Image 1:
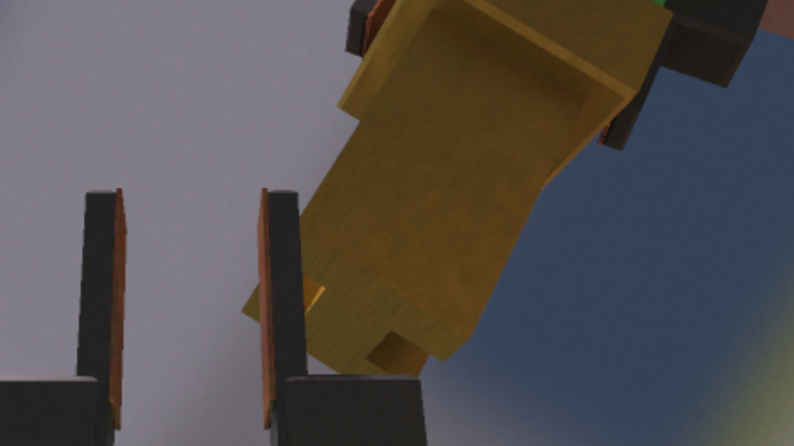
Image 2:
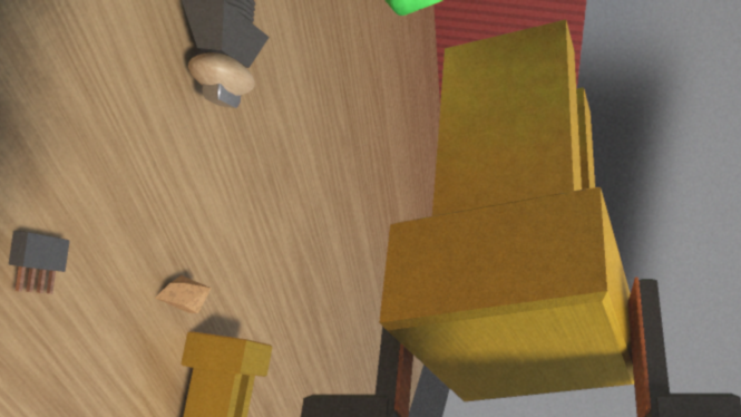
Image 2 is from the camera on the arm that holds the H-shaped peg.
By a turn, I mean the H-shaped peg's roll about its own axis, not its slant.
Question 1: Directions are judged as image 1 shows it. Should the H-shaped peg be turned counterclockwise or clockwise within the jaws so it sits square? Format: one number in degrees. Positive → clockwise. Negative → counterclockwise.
-16
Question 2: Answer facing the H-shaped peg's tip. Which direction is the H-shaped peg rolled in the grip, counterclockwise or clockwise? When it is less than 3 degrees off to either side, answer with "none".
Clockwise
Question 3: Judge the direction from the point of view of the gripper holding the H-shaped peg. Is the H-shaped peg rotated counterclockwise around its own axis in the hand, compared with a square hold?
Yes
